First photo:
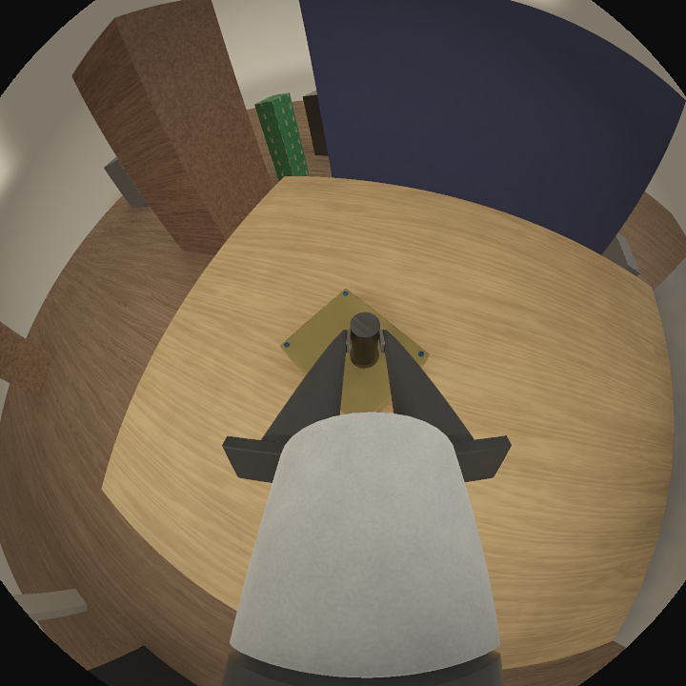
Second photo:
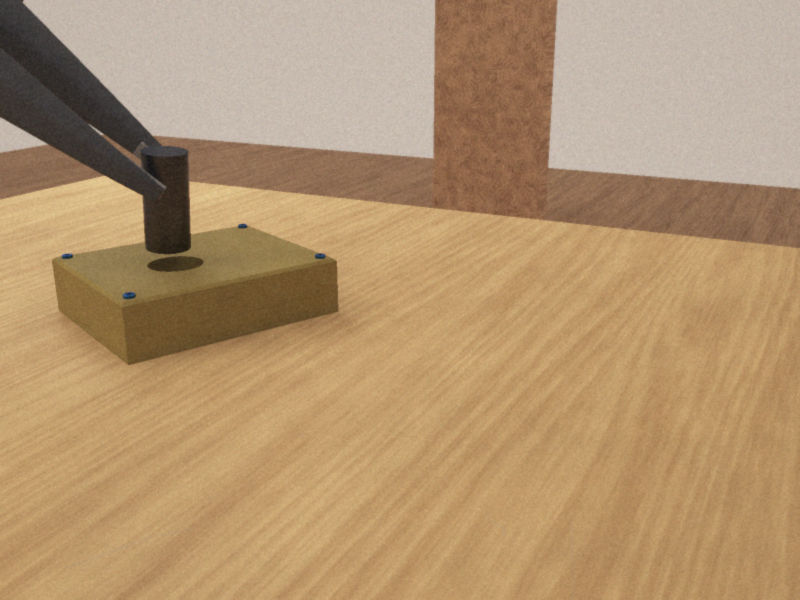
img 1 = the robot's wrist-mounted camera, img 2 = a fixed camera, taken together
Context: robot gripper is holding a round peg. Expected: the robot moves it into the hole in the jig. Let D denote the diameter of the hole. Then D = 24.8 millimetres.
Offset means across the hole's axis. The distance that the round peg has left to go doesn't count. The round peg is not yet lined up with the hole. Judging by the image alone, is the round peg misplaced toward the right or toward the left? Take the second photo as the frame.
Toward the left
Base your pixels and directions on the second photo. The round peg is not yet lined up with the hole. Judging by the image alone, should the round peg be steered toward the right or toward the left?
Toward the right
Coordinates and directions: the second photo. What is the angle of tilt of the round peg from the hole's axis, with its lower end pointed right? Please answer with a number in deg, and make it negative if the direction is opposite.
-3
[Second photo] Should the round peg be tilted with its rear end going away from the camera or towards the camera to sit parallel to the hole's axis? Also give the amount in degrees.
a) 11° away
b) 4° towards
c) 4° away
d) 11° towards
c
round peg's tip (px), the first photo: (364, 353)
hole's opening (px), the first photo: (364, 354)
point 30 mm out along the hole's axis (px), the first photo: (362, 338)
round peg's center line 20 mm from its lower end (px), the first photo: (364, 341)
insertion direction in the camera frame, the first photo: [0.11, 0.43, 0.89]
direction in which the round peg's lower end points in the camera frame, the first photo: [0.06, 0.50, 0.86]
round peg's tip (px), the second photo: (168, 246)
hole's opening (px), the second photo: (175, 263)
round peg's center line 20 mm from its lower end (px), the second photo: (166, 203)
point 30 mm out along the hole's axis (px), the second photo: (169, 197)
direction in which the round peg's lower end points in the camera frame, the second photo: [-0.07, 0.92, 0.38]
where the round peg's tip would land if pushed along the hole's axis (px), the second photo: (169, 263)
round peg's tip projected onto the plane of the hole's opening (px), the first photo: (364, 357)
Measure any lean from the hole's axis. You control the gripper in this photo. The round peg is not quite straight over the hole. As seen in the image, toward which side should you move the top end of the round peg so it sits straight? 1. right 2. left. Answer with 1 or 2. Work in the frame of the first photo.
2
